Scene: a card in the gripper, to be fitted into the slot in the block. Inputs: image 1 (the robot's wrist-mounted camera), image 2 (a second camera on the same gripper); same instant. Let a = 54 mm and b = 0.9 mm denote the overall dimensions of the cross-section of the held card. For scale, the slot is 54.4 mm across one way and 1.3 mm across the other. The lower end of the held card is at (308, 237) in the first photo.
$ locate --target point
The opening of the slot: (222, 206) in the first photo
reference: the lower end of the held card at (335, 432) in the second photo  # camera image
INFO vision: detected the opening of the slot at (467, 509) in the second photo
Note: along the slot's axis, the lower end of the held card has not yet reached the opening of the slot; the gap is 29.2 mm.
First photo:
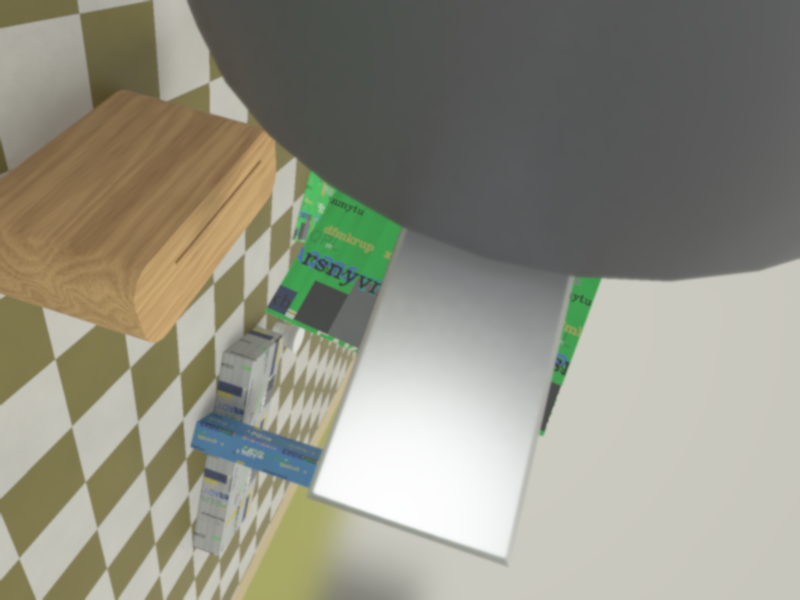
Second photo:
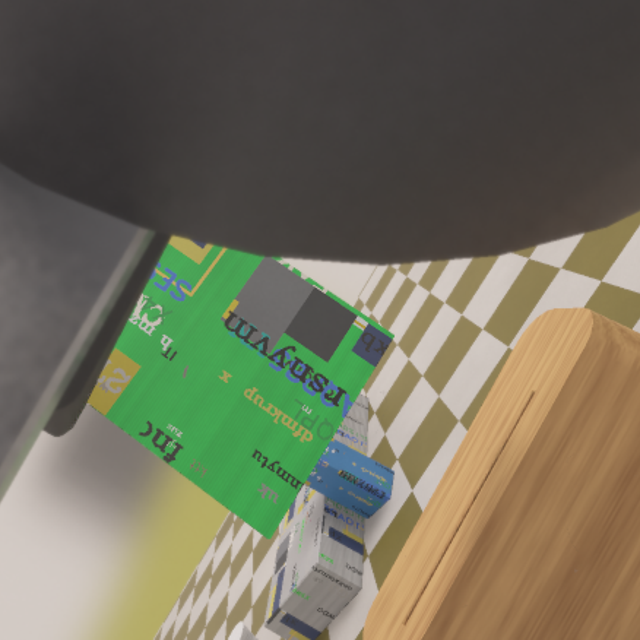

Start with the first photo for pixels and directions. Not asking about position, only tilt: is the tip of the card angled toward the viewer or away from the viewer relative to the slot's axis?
Away
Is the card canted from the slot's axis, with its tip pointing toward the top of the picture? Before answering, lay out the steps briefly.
Tip at (308, 237)
50 mm back along its center line: (457, 298)
If it were straight, that would be at (464, 282)
The difference has a component of 16.9 px toward the bottom of the picture
At about 3.37 px/mm, that's 16.9 / 3.37 = 5.0 mm
Its rear end leans asin(5.0 / 50) = 6° that way, so its tip points toward the top of the picture
Final answer: Yes
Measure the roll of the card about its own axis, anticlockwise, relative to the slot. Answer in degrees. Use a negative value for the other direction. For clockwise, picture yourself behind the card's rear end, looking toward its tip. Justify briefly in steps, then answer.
Across its tip, its midline runs from (267, 307) to (346, 173)
Matched to the slot, that would run from (261, 290) to (347, 193)
So it's rolled about 21° anticlockwise
Final answer: 21
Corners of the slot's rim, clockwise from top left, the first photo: (259, 160), (259, 163), (178, 262), (177, 259)
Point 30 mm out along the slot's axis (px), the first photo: (312, 232)
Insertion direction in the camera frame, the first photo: [-0.95, -0.29, 0.10]
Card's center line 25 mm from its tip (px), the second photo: (236, 362)
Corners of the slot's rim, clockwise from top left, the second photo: (529, 395), (532, 396), (406, 621), (405, 619)
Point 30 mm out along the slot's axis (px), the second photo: (330, 435)
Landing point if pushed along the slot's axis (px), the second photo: (468, 503)
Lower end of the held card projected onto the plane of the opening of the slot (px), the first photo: (221, 211)
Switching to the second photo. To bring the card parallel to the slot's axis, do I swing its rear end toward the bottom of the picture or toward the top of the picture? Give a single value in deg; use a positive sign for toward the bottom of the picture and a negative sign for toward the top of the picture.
8
